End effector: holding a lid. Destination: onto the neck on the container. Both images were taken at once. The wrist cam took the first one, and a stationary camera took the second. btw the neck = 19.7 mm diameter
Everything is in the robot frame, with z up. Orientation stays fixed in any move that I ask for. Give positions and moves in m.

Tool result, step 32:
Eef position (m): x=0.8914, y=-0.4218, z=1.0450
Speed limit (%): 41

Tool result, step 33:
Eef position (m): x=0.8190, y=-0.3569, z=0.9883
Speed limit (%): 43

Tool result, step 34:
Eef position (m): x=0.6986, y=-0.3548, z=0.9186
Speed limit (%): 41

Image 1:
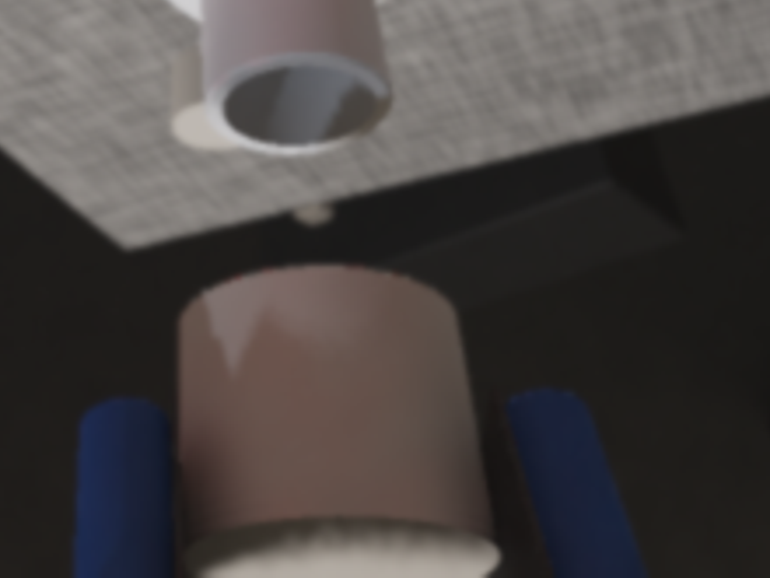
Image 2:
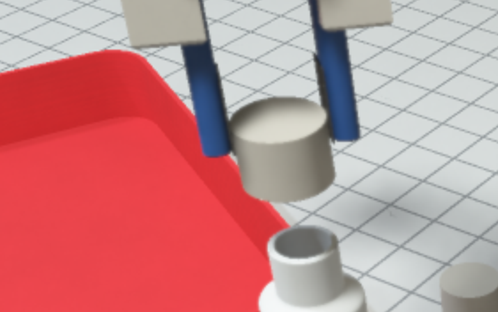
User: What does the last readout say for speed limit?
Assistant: 41%
